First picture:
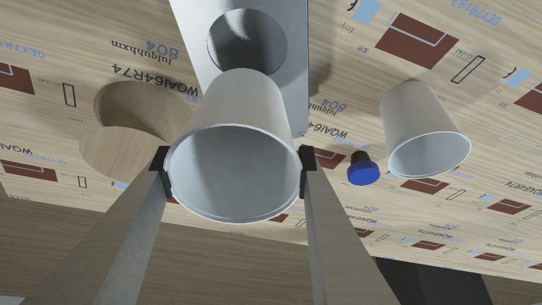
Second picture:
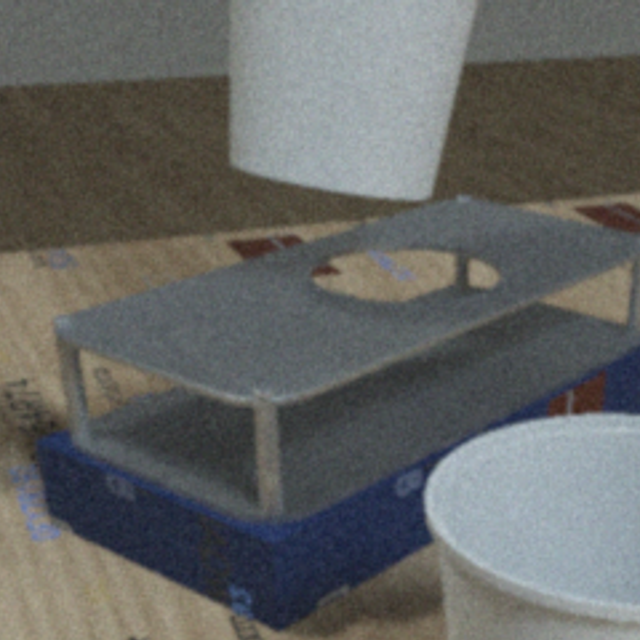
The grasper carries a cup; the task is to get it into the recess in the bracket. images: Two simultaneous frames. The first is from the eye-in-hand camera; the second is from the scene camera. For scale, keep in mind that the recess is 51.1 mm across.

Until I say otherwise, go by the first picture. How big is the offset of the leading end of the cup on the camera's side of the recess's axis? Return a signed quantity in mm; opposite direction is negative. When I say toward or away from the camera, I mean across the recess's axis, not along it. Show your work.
The first picture: leading end at [244, 104], recess at [247, 48]
The second picture: leading end at [331, 179], recess at [405, 271]
Let g be the gap along the axis, d the offset away from the first picture's camera, and s the offset to the right in the first picture
s ≈ 1.0 mm
In the first picture it looks 34.0 mm out along the axis: 0.54 g + 0.84 d = 34.0
In the second picture it looks 21.5 mm out along the axis: 0.96 g - 0.17 d - 0.24 s = 21.5
Solving: g = 26.8 mm, d = 23.3 mm
Final answer: -23.3

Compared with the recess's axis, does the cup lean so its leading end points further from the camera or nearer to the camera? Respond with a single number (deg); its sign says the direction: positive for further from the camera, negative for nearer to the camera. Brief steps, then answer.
Leading end at [244, 104]
50 mm back along its center line: [237, 154]
If it were straight, that would be at [239, 168]
The difference has a component of 11.7 px nearer to the camera
At about 1.14 px/mm, that's 11.7 / 1.14 = 10.3 mm
Its back end leans asin(10.3 / 50) = 12° that way, so its leading end points further from the camera
Final answer: 12

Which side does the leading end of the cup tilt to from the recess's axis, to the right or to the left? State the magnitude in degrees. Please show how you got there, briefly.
Leading end at [244, 104]
50 mm back along its center line: [237, 154]
If it were straight, that would be at [239, 168]
The difference has a component of 2.5 px to the left
At about 1.92 px/mm, that's 2.5 / 1.92 = 1.3 mm
Its back end leans asin(1.3 / 50) = 1° that way, so its leading end points to the right
Final answer: right, 1°
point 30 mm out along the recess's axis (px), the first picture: [244, 78]
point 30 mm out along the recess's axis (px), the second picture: [405, 154]
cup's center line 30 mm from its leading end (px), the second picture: [347, 46]
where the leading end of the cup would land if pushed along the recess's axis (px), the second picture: [335, 287]
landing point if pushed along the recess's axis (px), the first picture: [246, 77]
